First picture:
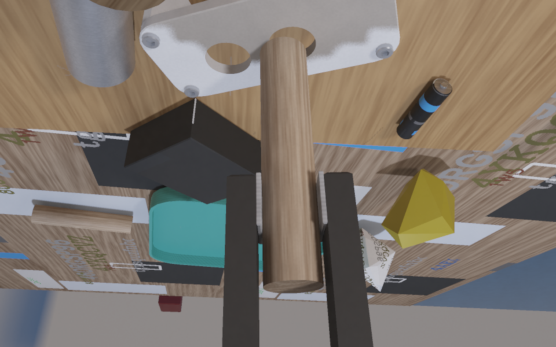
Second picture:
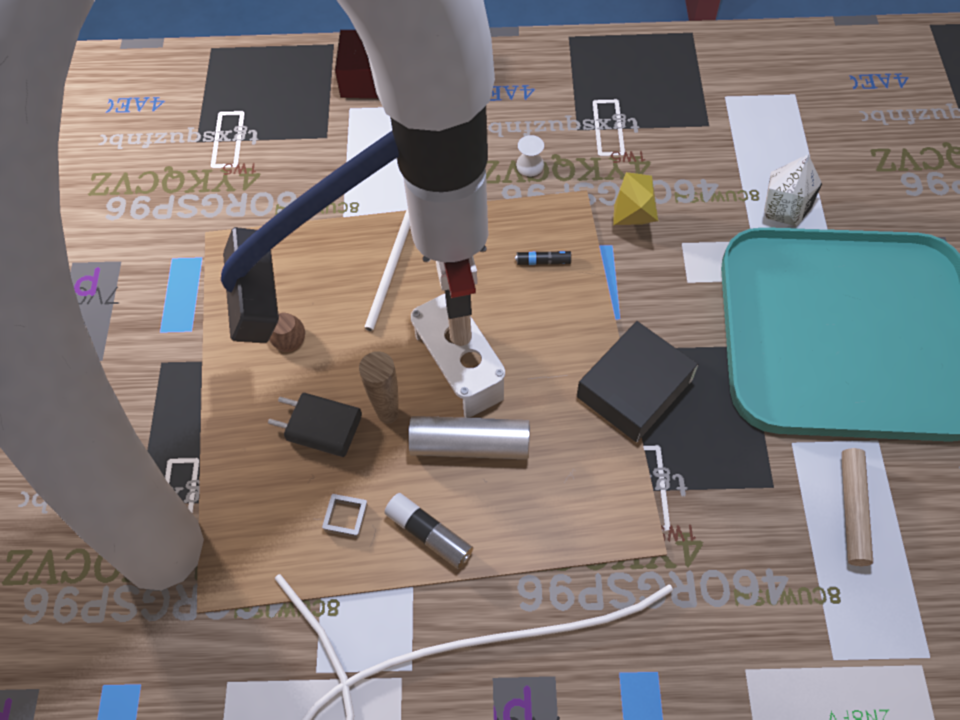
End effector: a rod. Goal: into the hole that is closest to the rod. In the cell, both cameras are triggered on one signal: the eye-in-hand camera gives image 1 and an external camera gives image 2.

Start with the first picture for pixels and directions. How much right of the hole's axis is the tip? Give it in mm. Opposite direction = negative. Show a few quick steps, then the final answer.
Tip at (282, 53), hole at (292, 44)
Gap along the axis ≈ 0.4 mm
Pushed straight in, it lands at (282, 52)
Its miss has a component of 9.1 px left
Scale that way ≈ 2.91 px/mm
Offset = 9.1 / 2.91 = 3.1 mm
Answer: -3.1
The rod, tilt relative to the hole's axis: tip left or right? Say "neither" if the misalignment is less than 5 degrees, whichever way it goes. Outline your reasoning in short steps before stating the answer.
Tip at (282, 53)
50 mm back along its center line: (288, 183)
If it were straight, that would be at (282, 183)
The difference has a component of 6.3 px right
At about 3.4 px/mm, that's 6.3 / 3.4 = 1.9 mm
Its back end leans asin(1.9 / 50) = 2° that way, so its tip points left
Answer: neither
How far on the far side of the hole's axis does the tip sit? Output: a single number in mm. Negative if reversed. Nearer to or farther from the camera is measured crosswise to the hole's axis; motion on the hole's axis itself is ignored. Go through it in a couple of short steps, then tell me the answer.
The first picture: tip at (282, 53), hole at (292, 44)
The second picture: tip at (461, 336), hole at (455, 334)
Let g be the gap along the axis, d the offset away from the first picture's camera, and s the offset to the right in the first picture
s ≈ -3.1 mm
In the first picture it looks 2.9 mm out along the axis: 0.73 g + 0.69 d + 0.01 s = 2.9
In the second picture it looks 4.2 mm across the axis (right is positive): 0.99 d - 0.13 s = 4.2
Solving: g = 0.4 mm, d = 3.8 mm
Answer: 3.8
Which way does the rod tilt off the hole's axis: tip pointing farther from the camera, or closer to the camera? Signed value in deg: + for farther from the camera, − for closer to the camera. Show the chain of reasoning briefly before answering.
If it were straight, the rod would be seen about 48° from end-on
It's seen about 47° from end-on
Its back end leans 48 - 47 = 1° closer to the camera, so its tip points farther from the camera
Answer: 1
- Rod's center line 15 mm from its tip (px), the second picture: (460, 325)
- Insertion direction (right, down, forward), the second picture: [0.02, 0.48, 0.88]
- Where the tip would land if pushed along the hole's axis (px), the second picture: (461, 336)
